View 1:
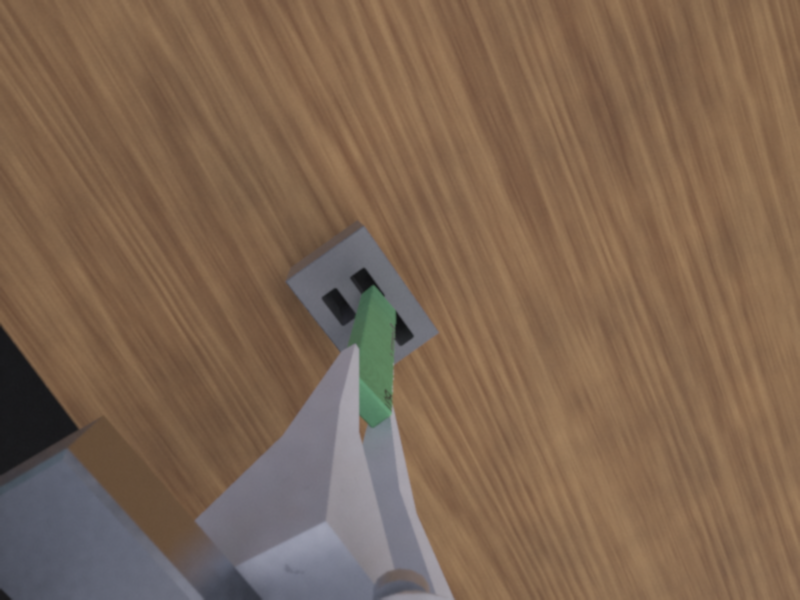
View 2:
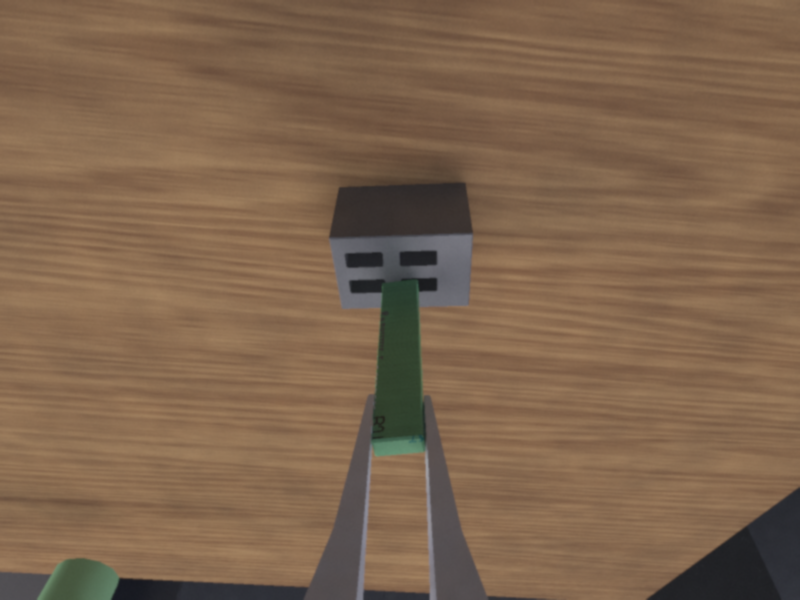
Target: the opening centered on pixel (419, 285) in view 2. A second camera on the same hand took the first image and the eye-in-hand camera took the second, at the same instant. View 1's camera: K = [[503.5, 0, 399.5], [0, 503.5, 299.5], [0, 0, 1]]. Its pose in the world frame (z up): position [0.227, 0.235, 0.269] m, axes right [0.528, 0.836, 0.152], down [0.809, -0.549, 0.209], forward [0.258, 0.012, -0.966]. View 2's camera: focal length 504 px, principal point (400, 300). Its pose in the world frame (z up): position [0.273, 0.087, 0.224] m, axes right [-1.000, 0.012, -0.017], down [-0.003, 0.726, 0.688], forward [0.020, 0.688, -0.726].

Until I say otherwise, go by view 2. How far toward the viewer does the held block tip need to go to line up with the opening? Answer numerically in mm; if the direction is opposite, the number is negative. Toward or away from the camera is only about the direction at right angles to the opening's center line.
0

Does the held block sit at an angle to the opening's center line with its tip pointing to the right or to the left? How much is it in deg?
Left, 1 deg

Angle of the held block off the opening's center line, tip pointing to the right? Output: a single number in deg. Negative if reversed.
-1

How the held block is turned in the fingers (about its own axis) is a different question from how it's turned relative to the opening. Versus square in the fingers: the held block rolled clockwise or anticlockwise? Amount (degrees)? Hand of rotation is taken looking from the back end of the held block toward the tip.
Anticlockwise, 9 deg

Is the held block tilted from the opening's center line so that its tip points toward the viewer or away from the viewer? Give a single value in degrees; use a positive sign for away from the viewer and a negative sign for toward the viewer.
10

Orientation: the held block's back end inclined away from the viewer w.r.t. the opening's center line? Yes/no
No

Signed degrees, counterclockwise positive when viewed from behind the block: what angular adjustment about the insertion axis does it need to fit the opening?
-5

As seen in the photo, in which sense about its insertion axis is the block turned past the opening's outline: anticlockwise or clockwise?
anticlockwise

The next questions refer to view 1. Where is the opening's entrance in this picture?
(367, 286)

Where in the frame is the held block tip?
(378, 302)

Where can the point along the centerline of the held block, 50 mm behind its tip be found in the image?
(371, 349)

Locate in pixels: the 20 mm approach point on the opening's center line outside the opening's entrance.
(372, 296)

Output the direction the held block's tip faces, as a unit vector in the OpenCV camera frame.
[0.00, -0.29, 0.96]

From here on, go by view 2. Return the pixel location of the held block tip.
(400, 287)

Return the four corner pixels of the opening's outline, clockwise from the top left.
(400, 278), (437, 277), (437, 291), (401, 292)

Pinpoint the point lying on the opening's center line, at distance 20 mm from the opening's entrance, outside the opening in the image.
(419, 318)

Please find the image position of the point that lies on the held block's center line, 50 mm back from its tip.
(399, 365)

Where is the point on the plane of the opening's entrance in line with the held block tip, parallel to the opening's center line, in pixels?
(400, 285)

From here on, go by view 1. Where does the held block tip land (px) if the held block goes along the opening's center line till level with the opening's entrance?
(378, 302)

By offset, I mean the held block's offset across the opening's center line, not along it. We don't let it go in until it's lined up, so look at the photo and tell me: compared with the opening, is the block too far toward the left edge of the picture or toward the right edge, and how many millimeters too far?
Toward the right edge, 4 mm

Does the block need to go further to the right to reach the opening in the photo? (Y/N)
N
